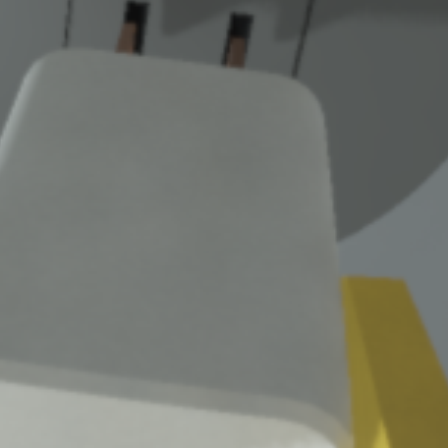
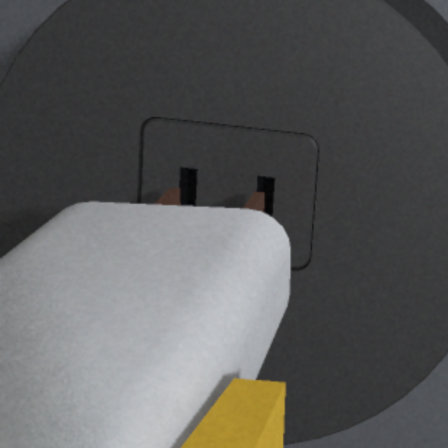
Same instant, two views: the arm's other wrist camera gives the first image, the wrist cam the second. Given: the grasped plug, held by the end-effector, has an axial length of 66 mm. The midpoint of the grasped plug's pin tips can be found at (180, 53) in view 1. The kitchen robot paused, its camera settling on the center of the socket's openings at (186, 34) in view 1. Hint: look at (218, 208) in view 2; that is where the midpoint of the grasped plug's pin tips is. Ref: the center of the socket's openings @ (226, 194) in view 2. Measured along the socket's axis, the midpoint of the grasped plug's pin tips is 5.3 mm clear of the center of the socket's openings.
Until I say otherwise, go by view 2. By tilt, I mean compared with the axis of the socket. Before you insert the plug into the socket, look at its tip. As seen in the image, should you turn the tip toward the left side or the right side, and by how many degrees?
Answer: The right side, 5 degrees

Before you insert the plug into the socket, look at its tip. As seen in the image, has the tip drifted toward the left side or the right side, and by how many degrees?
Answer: The left side, 5 degrees

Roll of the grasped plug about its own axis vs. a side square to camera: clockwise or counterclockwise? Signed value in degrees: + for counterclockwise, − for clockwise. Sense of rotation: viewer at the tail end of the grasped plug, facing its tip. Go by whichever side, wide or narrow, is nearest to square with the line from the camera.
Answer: 35

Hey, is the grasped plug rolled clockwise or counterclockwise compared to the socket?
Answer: counterclockwise

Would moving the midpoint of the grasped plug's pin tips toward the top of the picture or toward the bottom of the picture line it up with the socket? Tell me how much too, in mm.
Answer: 0.4 mm up

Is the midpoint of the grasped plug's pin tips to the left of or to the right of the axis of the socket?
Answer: right

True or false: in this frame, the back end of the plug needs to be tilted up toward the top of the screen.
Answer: True

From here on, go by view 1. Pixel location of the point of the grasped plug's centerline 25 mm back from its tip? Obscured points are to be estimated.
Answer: (165, 164)

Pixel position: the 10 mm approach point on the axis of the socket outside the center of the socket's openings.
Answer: (189, 76)

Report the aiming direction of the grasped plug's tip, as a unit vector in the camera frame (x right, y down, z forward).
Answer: [0.09, -0.54, 0.83]

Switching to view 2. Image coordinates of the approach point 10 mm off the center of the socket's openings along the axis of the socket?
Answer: (199, 216)

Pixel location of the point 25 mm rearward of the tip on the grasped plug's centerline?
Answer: (155, 288)

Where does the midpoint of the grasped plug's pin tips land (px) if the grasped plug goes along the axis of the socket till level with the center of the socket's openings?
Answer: (231, 197)

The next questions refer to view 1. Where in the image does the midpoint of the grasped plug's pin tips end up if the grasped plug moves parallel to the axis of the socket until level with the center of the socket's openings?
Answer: (179, 32)
